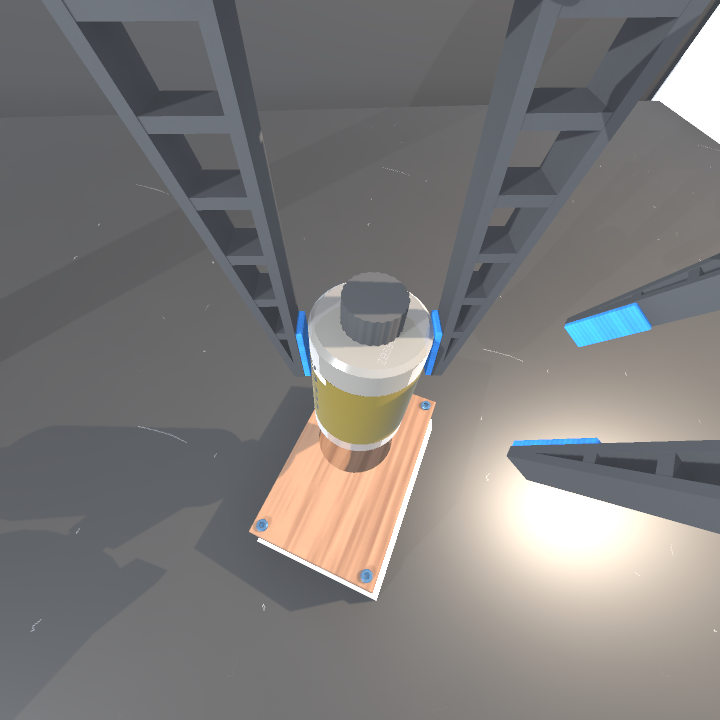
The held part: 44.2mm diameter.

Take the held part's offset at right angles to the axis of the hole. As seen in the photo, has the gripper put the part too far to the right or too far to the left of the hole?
It has put it too far to the right.

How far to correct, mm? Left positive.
2 mm

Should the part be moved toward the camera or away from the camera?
away from the camera

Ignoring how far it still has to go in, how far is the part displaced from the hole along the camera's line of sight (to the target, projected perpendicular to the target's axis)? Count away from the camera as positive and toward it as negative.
-4 mm

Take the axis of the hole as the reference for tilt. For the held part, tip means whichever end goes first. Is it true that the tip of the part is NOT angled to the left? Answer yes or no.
no

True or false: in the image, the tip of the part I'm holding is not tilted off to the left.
False
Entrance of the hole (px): (355, 436)
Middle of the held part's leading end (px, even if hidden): (358, 410)
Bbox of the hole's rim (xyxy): [319, 403, 391, 472]
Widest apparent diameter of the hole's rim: 73 px
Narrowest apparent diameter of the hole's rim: 69 px
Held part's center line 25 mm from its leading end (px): (362, 386)
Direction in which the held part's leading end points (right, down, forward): [-0.07, 0.56, 0.83]
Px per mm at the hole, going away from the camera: 1.5
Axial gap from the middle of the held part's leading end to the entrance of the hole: 45 mm
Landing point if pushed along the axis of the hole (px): (359, 442)
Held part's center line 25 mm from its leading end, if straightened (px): (358, 386)
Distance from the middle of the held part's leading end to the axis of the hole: 5 mm
